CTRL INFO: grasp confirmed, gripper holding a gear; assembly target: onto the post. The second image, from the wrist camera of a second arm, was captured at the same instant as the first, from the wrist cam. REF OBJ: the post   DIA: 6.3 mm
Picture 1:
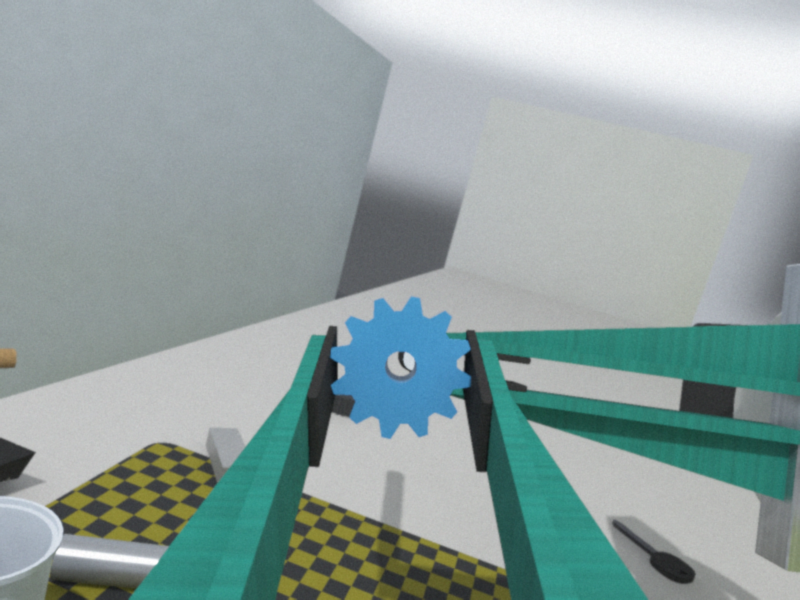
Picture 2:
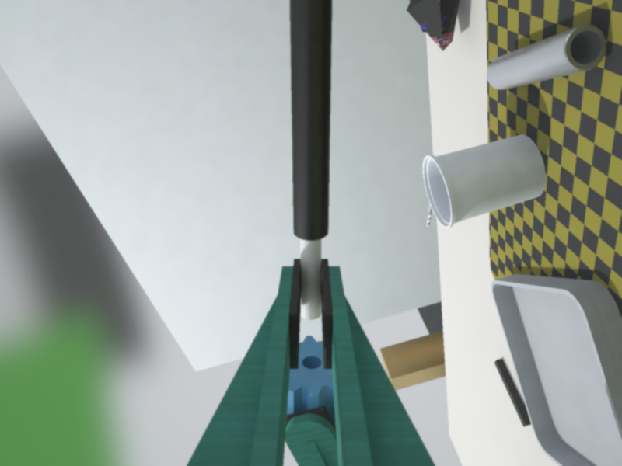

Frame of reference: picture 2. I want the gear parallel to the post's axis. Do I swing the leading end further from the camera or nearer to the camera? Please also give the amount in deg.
0°
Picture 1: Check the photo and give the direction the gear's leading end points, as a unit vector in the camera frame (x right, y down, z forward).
[0.00, 0.05, 1.00]
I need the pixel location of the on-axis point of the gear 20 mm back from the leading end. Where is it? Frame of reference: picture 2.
(311, 406)
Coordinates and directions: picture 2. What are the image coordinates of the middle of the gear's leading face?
(311, 362)
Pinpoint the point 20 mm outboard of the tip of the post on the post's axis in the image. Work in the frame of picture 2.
(311, 363)
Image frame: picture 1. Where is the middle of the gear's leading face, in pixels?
(401, 362)
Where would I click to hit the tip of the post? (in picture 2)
(311, 314)
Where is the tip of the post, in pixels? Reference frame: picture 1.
(414, 359)
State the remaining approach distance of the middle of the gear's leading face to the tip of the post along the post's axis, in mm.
22.6 mm
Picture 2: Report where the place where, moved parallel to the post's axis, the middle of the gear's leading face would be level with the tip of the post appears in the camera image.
(311, 307)
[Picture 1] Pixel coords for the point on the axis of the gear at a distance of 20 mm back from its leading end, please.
(400, 366)
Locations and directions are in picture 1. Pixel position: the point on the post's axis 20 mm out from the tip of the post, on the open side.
(415, 362)
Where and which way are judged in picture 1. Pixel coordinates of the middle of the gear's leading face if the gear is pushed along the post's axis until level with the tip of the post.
(401, 358)
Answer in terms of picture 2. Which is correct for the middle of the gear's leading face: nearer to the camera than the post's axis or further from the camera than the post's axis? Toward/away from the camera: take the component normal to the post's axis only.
further
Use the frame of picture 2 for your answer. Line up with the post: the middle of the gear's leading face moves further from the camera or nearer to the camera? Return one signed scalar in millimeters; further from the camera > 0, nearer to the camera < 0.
-3.7
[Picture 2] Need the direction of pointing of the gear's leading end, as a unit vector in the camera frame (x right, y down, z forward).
[0.00, -0.91, -0.41]
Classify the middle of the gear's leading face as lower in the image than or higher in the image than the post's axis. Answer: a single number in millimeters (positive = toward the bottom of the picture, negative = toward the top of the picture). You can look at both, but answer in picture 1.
-0.2
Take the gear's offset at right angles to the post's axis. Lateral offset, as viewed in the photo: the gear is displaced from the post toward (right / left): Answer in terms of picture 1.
Left
